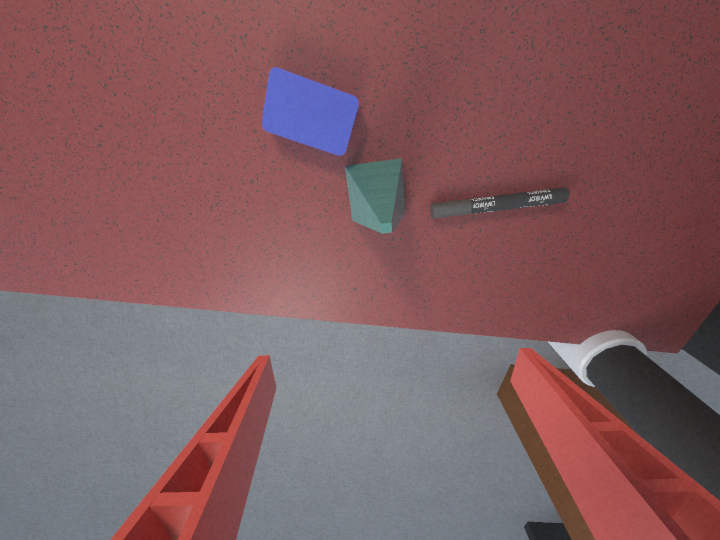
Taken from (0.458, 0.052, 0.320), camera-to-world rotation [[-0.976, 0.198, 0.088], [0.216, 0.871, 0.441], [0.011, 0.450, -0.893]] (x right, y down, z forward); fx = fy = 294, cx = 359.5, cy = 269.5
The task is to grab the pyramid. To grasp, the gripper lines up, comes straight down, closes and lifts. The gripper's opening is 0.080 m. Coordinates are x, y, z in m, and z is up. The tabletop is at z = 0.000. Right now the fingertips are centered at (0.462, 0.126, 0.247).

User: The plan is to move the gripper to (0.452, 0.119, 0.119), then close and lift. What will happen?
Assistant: It's held firmly, and lifts cleanly.
